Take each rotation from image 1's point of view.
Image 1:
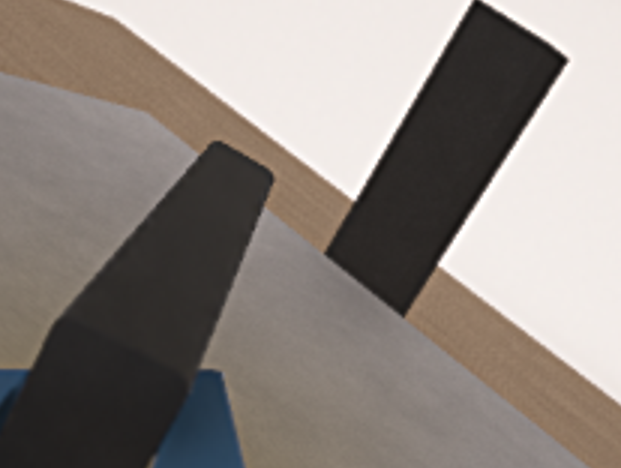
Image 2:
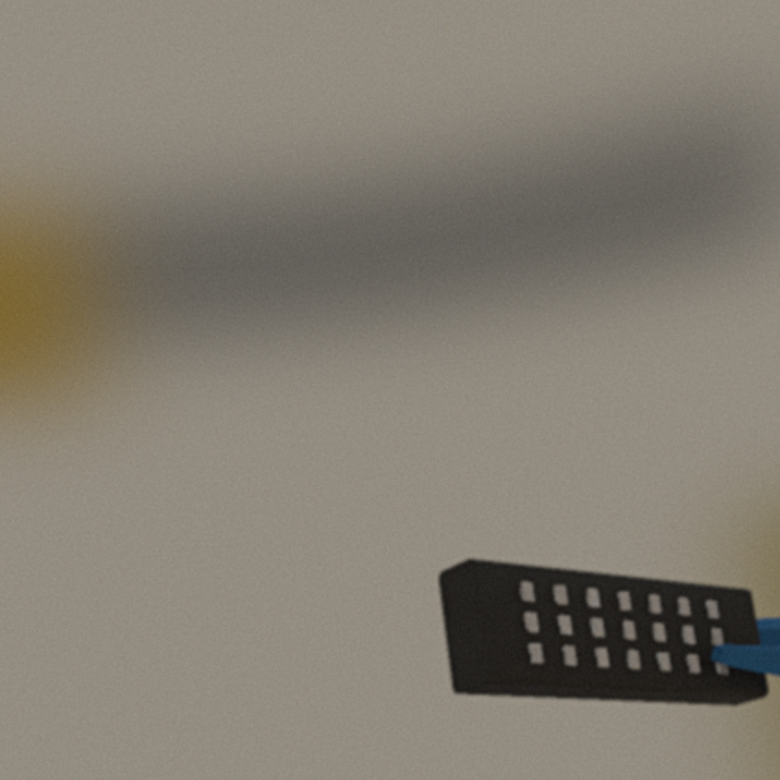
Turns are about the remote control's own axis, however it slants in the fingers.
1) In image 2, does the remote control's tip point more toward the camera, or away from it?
toward

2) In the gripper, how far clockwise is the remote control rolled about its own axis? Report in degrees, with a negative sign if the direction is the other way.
+30

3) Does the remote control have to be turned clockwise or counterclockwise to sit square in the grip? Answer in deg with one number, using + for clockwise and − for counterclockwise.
-30
